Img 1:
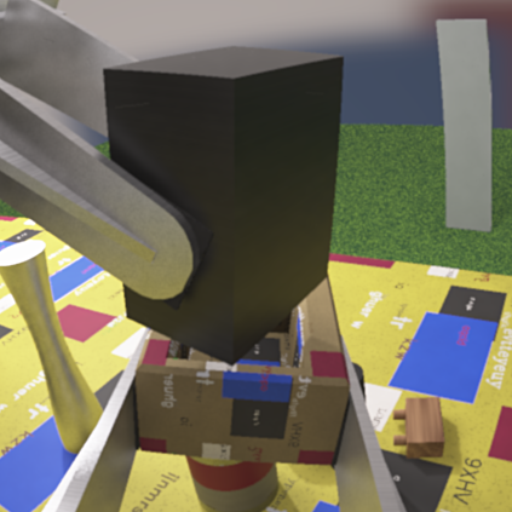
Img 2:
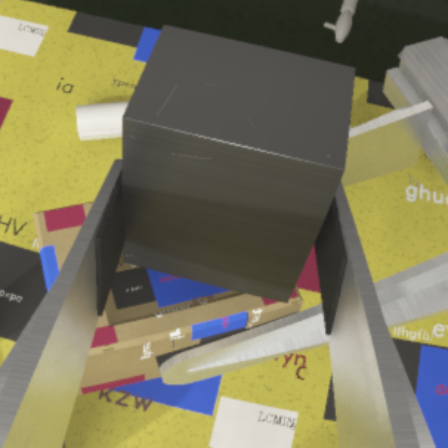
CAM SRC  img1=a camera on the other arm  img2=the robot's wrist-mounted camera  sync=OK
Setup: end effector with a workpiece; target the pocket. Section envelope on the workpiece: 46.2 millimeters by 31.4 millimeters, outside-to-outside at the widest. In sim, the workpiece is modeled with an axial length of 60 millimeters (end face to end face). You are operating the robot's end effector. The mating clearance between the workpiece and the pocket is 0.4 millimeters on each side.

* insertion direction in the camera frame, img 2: [-0.03, 0.72, 0.69]
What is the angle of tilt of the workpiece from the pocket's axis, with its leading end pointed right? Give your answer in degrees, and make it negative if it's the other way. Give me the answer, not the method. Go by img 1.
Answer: +2
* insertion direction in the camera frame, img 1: [-0.02, 0.88, 0.47]
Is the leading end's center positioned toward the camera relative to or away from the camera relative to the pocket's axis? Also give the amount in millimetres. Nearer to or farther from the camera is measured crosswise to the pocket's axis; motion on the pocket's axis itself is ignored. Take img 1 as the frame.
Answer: toward, 10.0 mm
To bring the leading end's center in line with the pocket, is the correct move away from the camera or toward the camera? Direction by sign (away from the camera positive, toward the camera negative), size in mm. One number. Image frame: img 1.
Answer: +10.0
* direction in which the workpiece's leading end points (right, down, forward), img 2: [-0.06, 0.70, 0.71]
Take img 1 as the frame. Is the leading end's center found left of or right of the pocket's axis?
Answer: left
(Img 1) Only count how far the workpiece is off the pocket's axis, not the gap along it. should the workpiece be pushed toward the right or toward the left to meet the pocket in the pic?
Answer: toward the right
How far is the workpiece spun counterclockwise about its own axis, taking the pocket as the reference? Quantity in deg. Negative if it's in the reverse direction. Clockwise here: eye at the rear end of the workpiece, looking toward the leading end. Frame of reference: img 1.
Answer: -31
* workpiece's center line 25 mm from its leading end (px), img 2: (228, 185)
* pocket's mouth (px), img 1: (243, 307)
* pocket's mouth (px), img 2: (179, 254)
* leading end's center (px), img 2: (217, 237)
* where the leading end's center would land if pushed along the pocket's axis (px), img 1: (231, 327)
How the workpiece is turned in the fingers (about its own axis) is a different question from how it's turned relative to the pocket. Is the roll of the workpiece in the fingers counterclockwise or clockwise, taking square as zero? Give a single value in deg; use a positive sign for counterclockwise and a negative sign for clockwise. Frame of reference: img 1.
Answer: -9
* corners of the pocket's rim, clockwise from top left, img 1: (196, 265), (296, 272), (305, 363), (174, 353)
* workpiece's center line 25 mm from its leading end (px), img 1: (233, 206)
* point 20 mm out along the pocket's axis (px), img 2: (182, 215)
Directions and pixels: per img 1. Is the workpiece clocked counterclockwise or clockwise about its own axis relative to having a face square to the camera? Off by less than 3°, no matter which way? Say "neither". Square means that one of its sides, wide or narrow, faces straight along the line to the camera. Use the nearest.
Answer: clockwise
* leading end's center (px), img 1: (233, 297)
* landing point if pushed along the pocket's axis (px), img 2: (215, 254)
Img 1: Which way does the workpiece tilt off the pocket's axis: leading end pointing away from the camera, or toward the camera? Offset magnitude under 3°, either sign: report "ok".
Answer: ok
